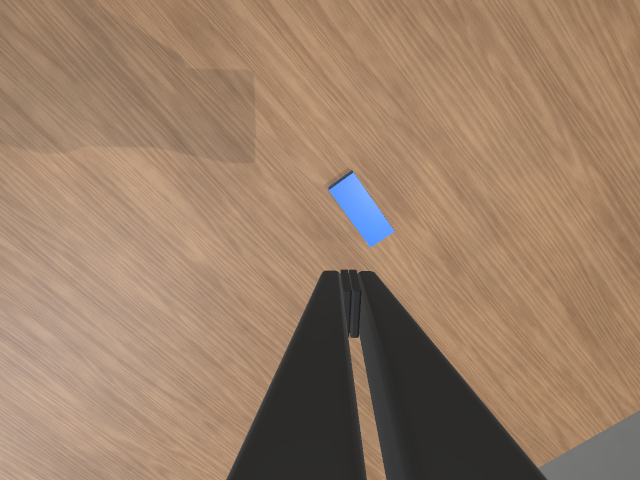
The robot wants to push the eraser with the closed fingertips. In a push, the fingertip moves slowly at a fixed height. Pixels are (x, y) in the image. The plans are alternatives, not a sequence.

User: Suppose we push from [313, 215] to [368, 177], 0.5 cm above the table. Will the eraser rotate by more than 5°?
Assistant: Yes.

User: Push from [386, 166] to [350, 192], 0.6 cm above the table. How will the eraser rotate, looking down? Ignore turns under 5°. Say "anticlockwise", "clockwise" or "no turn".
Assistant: anticlockwise

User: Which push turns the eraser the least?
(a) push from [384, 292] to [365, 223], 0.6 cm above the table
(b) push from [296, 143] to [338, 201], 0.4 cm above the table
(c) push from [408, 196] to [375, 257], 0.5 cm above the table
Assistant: (a)

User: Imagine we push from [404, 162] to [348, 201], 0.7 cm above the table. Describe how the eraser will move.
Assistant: It slides, and turns counterclockwise by about 45° (seen from above).

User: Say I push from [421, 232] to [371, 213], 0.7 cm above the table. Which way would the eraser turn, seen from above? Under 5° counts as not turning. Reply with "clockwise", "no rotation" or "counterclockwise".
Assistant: clockwise

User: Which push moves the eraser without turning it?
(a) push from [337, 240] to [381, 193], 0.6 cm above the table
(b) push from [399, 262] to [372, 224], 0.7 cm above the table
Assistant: (b)
